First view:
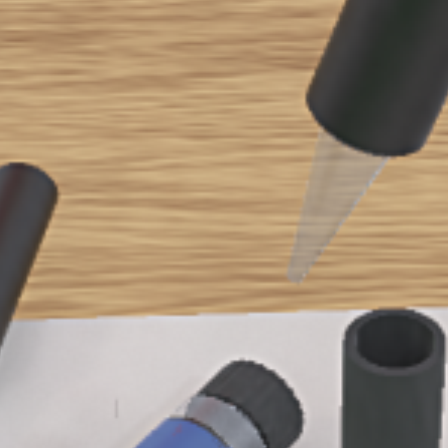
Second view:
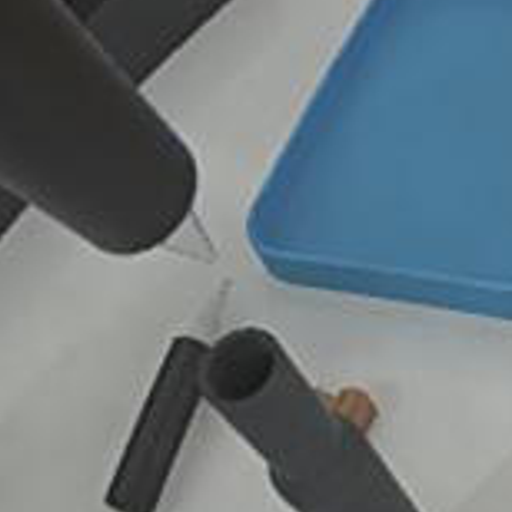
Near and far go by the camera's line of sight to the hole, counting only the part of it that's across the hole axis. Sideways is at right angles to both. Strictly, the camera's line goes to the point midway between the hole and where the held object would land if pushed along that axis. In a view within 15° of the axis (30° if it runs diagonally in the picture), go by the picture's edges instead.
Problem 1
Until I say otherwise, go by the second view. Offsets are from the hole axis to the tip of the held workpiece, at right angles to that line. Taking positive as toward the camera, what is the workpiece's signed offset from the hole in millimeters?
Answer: -12.0 mm
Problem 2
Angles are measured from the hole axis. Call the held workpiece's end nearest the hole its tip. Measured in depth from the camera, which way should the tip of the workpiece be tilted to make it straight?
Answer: Toward the camera
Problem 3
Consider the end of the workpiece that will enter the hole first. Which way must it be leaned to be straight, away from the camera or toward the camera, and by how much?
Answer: Toward the camera, 18°
